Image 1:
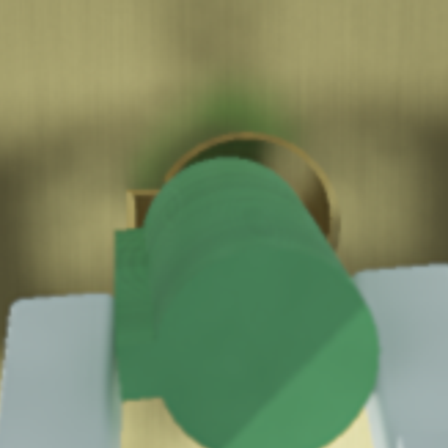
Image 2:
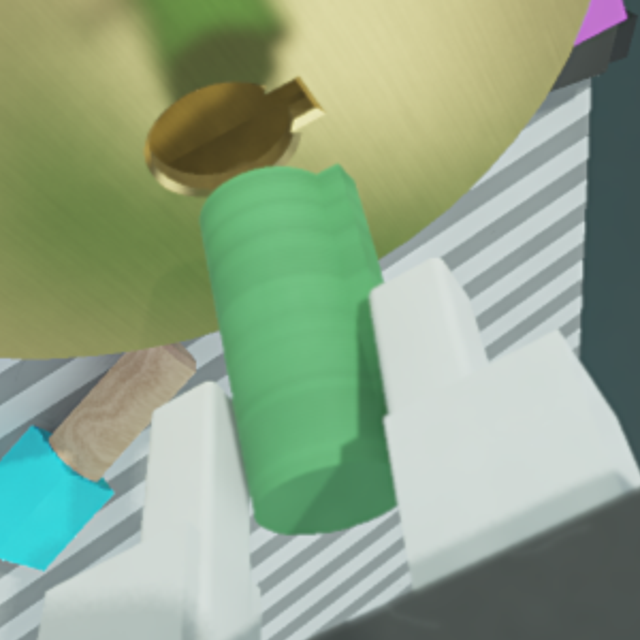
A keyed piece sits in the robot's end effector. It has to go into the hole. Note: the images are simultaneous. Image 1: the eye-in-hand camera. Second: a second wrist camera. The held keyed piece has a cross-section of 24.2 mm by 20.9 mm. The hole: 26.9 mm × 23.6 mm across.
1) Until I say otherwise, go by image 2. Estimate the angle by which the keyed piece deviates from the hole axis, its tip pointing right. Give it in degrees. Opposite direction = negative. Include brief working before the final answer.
Tip at (267, 212)
30 mm back along its center line: (307, 382)
If it were straight, that would be at (319, 376)
The difference has a component of 13.4 px left
At about 7.35 px/mm, that's 13.4 / 7.35 = 1.8 mm
Its rear end leans asin(1.8 / 30) = 3° that way, so its tip points right
Answer: 3
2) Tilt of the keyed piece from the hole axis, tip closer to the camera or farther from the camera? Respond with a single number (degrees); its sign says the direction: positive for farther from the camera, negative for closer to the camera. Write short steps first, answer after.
If it were straight, the keyed piece would be seen about 51° from end-on
It's seen about 52° from end-on
Its rear end leans 52 - 51 = 1° farther from the camera, so its tip points closer to the camera
Answer: -1
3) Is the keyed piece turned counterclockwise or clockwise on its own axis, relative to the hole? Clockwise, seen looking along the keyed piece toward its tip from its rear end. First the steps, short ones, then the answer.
Across its tip, its midline runs from (202, 247) to (336, 176)
Matched to the hole, that would run from (199, 244) to (339, 180)
So it's rolled about 4° counterclockwise
Answer: Counterclockwise
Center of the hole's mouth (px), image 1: (246, 225)
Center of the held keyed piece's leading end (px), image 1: (226, 240)
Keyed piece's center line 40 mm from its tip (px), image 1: (259, 334)
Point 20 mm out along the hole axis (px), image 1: (251, 261)
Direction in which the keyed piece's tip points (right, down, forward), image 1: [-0.09, -0.21, 0.97]
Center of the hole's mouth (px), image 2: (224, 142)
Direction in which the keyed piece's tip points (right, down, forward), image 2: [-0.20, -0.80, 0.57]
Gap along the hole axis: 15.7 mm
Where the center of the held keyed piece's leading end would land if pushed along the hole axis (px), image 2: (245, 139)
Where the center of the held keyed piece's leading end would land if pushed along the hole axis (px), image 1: (224, 214)
